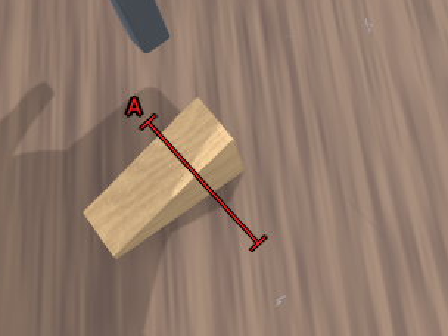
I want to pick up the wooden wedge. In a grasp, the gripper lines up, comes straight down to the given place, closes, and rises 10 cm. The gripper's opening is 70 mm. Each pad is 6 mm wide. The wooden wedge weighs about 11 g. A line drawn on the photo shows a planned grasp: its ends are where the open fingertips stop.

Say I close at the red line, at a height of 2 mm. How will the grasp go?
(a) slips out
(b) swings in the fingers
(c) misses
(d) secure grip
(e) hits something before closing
d
